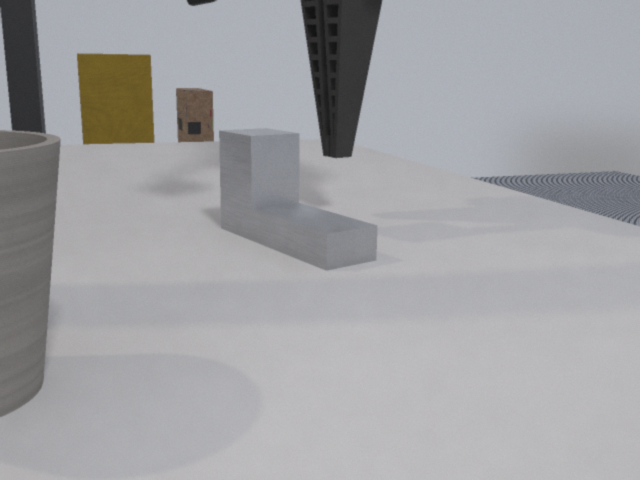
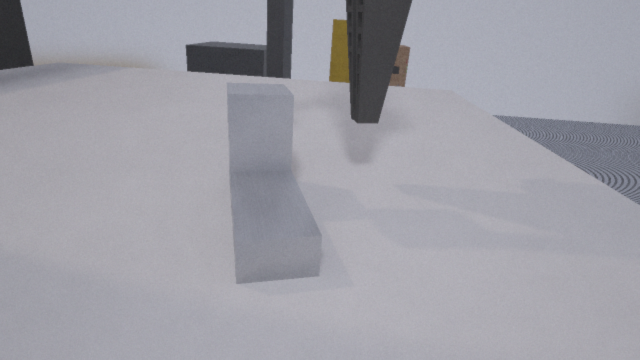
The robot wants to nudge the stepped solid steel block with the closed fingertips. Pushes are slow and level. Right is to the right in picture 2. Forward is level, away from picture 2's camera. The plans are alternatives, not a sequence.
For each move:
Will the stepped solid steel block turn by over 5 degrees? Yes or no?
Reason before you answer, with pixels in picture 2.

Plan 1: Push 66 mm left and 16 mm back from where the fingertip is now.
Center of mass: (261, 166)
Path: (364, 120) to (248, 120)
Looking along the push, its line passes 28 mm right of the center of mass.
Pushing on the right turns it counterclockwise.
Answer: Yes

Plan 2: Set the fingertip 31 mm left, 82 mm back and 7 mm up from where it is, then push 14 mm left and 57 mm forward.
Center of mass: (261, 166)
Path: (308, 147) to (285, 113)
Looking along the push, its line passes 14 mm right of the center of mass.
Pushing on the right turns it counterclockwise.
Answer: Yes

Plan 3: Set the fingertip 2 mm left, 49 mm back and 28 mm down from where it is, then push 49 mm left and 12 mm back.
Center of mass: (261, 166)
Path: (364, 196) to (263, 201)
Looking along the push, its line passes 19 mm left of the center of mass.
Pushing on the left turns it clockwise.
Answer: Yes

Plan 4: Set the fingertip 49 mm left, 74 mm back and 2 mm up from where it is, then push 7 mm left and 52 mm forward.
Center of mass: (261, 166)
Path: (266, 150) to (265, 120)
Looking along the push, its line passes 2 mm right of the center of mass.
That leaves almost no lever to turn it.
Answer: No

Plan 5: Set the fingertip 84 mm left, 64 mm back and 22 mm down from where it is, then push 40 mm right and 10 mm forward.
Center of mass: (261, 166)
Path: (190, 190) to (280, 187)
Looking along the push, its line passes 14 mm right of the center of mass.
Pushing on the right turns it counterclockwise.
Answer: Yes

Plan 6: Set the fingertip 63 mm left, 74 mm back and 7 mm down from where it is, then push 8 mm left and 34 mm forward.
Center of mass: (261, 166)
Path: (232, 169) to (231, 144)
Looking along the push, its line passes 15 mm left of the center of mass.
Pushing on the left turns it clockwise.
Answer: Yes
